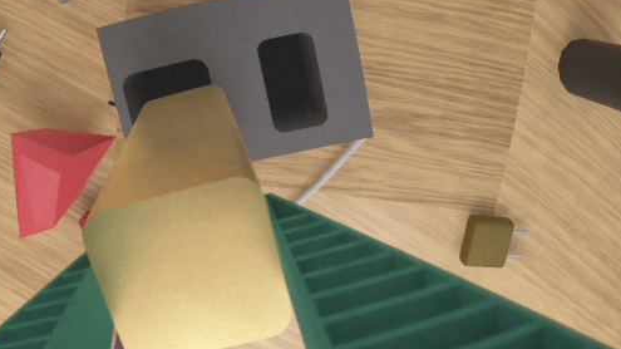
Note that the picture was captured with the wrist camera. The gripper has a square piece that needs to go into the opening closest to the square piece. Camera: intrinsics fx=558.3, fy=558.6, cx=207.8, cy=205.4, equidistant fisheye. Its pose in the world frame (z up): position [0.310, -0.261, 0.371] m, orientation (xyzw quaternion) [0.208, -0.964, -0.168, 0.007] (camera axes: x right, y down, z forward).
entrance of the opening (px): (172, 109)
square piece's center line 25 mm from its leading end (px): (190, 145)
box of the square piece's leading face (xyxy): [138, 81, 242, 182]
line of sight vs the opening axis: 11 degrees
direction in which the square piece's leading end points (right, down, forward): [-0.03, -0.34, 0.94]
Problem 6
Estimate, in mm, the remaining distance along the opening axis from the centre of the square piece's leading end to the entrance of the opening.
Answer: Can't tell exactly from nearly end-on: about 0 to 24 mm. A side view would help.
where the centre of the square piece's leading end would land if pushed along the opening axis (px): (191, 132)
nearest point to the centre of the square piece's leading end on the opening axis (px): (171, 109)
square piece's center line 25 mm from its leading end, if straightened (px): (186, 144)
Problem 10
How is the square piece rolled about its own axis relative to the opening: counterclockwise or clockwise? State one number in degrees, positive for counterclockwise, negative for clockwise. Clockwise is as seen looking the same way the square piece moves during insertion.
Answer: 2
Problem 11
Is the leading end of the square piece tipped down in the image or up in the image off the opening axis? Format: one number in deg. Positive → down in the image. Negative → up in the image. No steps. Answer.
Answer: -1
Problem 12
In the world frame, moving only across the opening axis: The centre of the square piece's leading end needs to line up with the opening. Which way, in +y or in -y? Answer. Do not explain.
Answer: -y
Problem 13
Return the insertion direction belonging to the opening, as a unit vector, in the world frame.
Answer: [0.00, 0.00, -1.00]
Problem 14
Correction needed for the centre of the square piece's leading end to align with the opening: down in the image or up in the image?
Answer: up
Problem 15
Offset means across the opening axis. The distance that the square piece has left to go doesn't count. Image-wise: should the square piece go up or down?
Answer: Up
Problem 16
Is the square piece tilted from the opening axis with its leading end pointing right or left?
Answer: left
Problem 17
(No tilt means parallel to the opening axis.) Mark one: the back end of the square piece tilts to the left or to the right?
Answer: right
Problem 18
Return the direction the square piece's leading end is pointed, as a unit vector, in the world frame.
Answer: [0.08, 0.02, -1.00]
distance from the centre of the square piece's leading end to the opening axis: 14 mm
